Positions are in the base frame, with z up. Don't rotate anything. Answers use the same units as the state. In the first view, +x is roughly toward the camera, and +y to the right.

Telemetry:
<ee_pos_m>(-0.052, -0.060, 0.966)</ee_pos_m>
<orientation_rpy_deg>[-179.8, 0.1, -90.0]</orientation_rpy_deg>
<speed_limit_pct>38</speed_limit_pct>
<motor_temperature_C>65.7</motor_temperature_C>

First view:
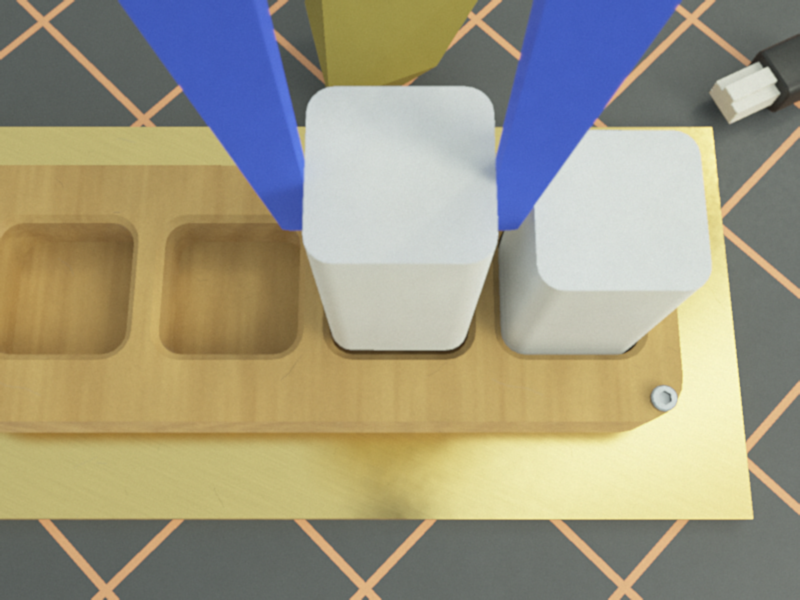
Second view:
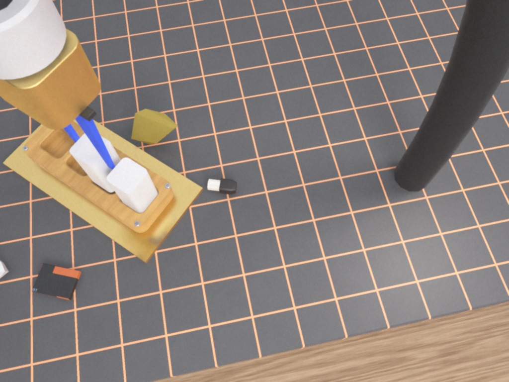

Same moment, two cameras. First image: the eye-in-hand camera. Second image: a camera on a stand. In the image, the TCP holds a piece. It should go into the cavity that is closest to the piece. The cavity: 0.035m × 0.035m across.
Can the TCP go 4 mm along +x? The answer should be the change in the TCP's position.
(0.004, 0.000, 0.000)
